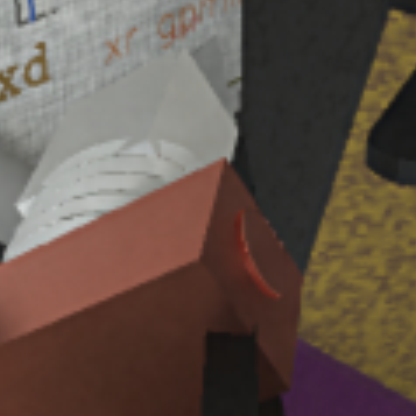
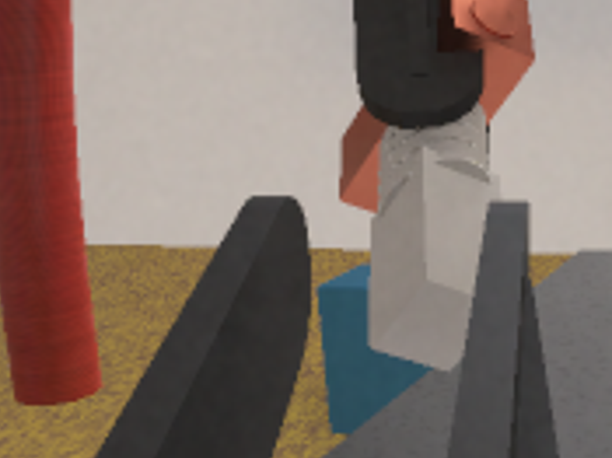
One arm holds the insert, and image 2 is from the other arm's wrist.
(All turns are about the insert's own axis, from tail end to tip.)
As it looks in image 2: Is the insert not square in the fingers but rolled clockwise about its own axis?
yes
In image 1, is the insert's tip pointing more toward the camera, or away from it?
away
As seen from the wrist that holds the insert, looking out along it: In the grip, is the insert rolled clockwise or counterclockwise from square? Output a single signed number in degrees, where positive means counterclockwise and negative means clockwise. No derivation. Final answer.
32
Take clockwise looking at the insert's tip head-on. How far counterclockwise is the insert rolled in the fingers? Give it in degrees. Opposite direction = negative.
-32
